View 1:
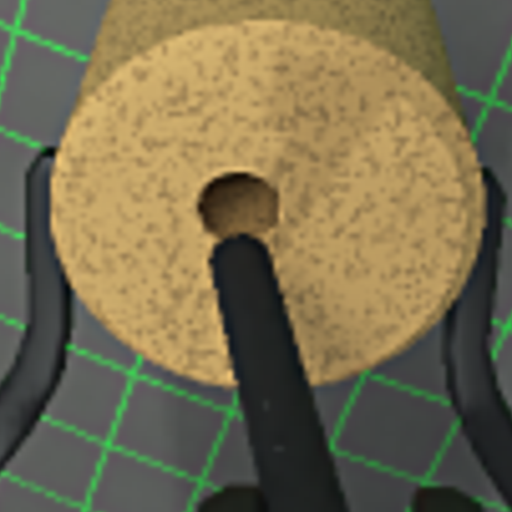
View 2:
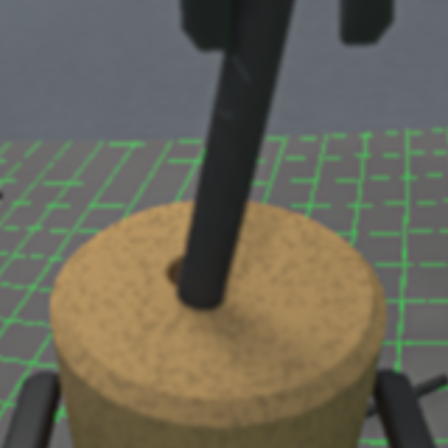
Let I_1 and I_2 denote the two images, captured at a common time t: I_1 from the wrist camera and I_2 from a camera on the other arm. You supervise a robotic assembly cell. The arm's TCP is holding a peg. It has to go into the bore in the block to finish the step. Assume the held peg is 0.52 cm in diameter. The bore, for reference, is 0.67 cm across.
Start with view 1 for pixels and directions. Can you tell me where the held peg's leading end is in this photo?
(239, 260)
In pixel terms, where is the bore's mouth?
(239, 209)
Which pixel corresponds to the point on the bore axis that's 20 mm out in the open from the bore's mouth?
(230, 355)
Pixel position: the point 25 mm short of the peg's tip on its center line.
(291, 453)
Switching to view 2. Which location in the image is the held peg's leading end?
(199, 294)
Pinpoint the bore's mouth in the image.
(197, 271)
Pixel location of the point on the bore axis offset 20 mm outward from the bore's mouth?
(197, 110)
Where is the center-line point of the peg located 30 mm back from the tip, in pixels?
(259, 26)
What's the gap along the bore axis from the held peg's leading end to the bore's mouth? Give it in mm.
0.6 mm
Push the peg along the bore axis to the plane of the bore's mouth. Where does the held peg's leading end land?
(199, 299)
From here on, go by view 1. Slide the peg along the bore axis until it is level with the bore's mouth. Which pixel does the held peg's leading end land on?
(239, 256)
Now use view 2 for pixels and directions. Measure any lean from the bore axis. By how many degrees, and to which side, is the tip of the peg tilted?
10° to the left
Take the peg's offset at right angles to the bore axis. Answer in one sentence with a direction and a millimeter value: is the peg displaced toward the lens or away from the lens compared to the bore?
It is displaced 4.6 mm toward the lens.
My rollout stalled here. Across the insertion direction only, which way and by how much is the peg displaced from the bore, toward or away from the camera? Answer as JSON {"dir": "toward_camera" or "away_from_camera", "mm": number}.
{"dir": "toward_camera", "mm": 4.6}
